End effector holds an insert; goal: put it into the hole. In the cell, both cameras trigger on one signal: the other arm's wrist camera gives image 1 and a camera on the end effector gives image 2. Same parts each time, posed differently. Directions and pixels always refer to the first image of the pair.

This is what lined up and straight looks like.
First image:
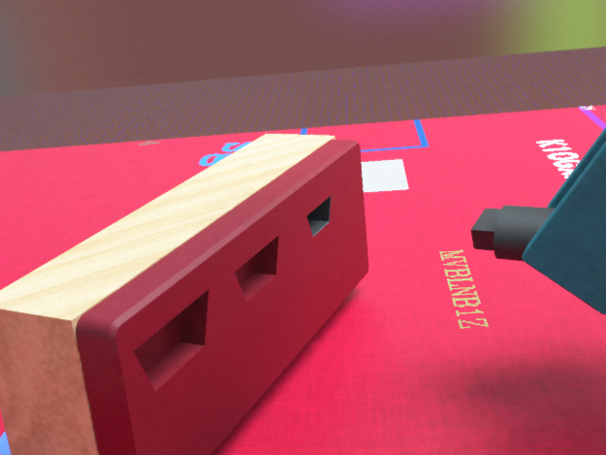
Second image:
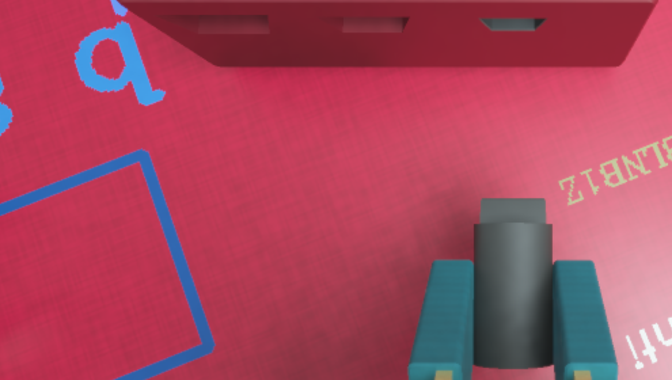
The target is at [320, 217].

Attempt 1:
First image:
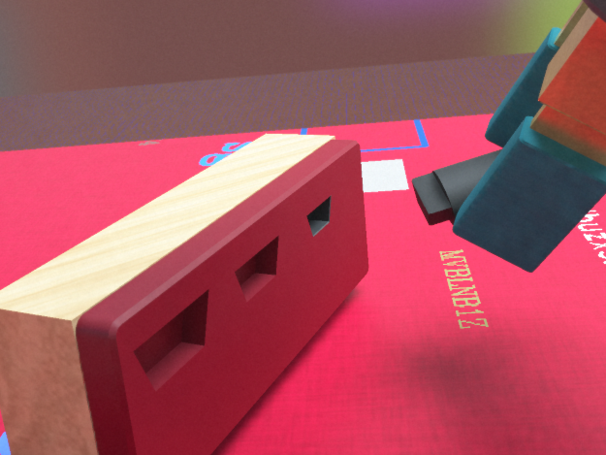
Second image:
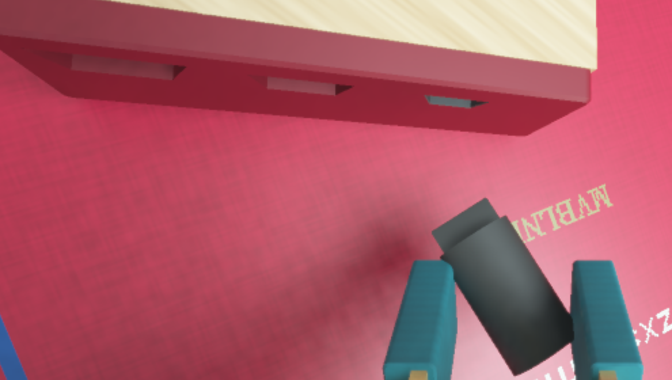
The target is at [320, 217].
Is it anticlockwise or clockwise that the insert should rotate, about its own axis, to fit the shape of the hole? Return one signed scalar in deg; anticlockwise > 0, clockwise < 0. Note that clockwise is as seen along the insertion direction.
-21.5
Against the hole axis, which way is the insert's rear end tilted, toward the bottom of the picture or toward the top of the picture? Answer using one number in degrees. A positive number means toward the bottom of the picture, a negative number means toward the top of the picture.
-21.7

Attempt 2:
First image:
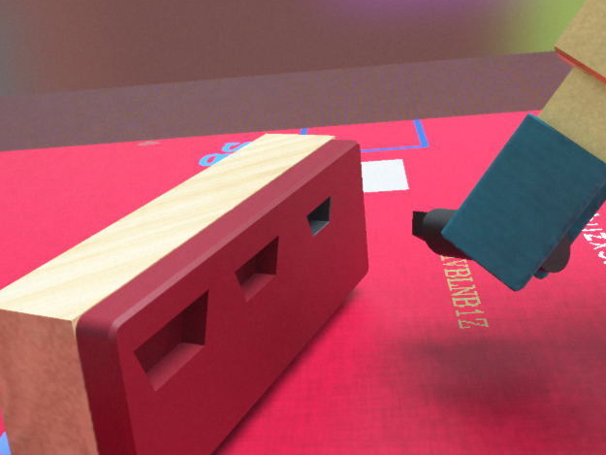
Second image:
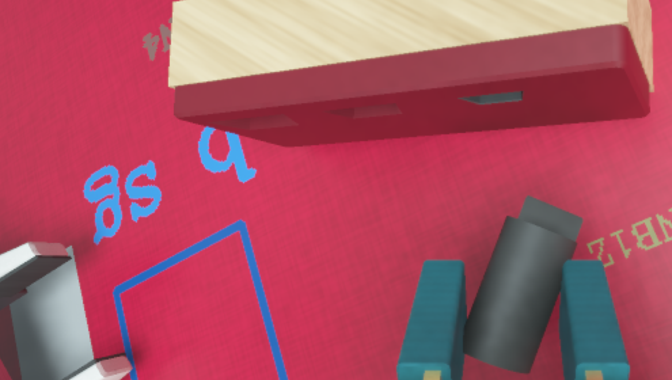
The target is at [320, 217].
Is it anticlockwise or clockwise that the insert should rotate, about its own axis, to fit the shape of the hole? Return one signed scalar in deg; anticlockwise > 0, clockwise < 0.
+37.8
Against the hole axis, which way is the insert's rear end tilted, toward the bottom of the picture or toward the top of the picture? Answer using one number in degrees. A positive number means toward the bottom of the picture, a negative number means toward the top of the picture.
+2.0

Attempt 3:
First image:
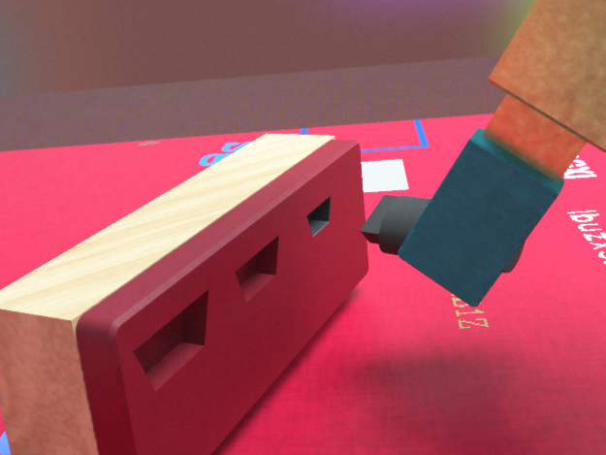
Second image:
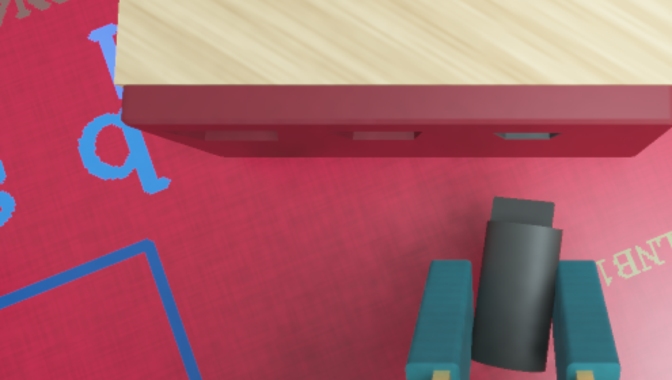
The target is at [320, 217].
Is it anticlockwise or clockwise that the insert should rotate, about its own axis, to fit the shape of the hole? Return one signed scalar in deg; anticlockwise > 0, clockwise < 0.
-19.3
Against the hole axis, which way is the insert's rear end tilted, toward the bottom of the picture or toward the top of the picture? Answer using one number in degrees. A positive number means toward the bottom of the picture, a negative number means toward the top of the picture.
+3.1

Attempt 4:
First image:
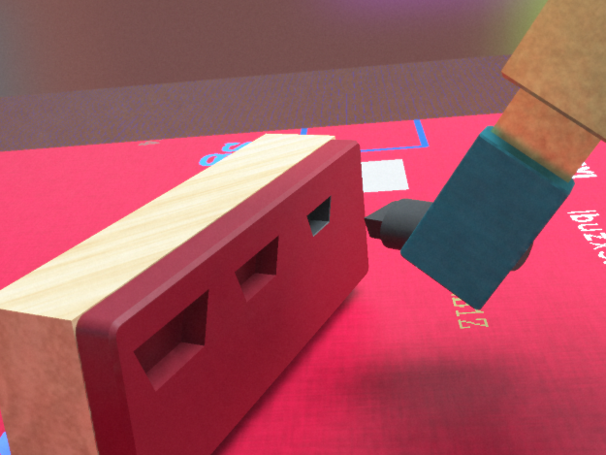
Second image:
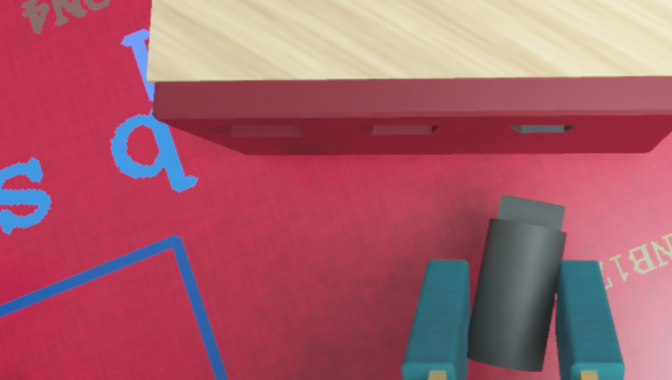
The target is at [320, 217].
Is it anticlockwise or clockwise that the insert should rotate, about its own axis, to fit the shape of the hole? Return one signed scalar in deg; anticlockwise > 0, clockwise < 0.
+1.9
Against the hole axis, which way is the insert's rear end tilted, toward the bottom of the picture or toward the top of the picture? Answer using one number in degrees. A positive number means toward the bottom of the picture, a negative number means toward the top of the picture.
+4.2
